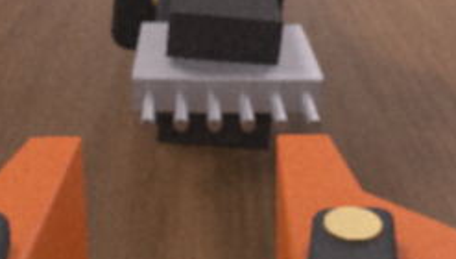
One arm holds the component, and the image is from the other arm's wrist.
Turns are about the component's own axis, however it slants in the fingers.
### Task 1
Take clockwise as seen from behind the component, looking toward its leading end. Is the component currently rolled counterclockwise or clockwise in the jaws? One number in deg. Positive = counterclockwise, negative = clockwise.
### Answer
-4

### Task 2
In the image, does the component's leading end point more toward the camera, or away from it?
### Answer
Toward

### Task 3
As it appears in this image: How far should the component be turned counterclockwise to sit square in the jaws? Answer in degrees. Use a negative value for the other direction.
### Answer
-4
